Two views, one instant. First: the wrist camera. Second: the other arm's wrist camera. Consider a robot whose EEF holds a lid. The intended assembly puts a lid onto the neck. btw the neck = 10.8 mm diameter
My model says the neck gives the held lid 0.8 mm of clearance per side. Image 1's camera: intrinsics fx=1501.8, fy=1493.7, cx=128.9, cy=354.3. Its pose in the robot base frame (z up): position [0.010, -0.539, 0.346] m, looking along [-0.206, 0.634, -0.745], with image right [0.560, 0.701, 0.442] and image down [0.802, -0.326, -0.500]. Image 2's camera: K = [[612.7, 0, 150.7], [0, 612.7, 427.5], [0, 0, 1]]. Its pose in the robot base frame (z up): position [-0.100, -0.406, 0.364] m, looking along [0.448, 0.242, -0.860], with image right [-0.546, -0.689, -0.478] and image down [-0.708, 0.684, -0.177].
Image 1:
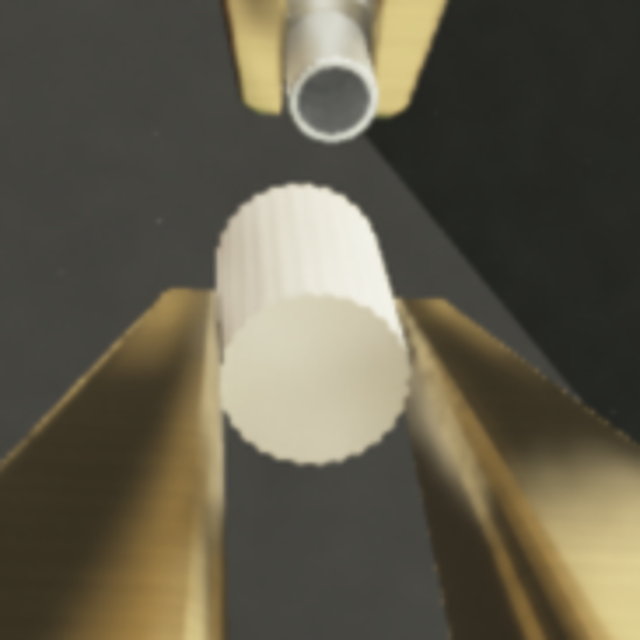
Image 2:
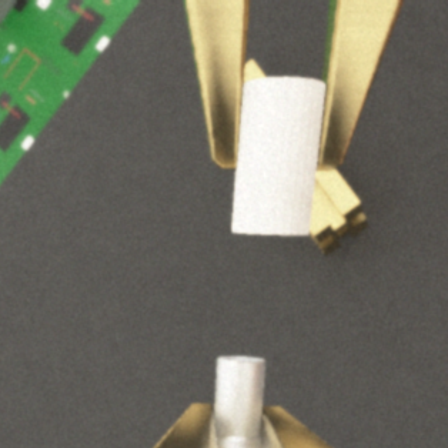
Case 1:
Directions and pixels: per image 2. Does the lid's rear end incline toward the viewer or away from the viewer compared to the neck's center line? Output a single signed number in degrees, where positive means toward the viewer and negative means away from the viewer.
6
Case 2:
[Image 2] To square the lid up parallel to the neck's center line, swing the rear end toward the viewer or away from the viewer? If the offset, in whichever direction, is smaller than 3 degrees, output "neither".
away
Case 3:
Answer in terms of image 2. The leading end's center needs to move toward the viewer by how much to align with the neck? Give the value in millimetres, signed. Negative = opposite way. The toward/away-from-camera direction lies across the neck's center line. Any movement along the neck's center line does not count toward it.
7.6
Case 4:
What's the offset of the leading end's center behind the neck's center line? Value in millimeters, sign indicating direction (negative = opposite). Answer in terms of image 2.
7.6
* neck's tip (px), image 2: (241, 359)
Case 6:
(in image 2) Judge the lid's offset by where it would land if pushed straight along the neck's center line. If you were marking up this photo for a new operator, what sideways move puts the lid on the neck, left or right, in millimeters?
Left, 4.4 mm
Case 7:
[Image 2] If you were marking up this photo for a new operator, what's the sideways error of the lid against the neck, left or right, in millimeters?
Right, 4.4 mm
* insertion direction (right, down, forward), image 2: [-0.03, 0.97, 0.23]
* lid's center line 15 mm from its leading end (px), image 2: (276, 160)
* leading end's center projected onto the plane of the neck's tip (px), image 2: (261, 356)
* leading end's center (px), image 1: (296, 260)
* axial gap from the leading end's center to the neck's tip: 28.1 mm
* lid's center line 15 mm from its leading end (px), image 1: (304, 315)
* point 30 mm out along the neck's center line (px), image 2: (251, 219)
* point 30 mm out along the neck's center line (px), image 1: (353, 210)
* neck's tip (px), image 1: (333, 101)
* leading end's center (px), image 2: (270, 232)
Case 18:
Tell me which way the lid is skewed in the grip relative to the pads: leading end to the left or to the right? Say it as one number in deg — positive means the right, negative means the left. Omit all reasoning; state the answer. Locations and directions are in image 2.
0
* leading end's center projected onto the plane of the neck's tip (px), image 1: (286, 153)
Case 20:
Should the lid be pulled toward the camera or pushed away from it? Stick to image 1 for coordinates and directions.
pulled
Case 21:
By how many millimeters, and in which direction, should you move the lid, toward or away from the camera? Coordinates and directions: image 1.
5.9 mm toward the camera
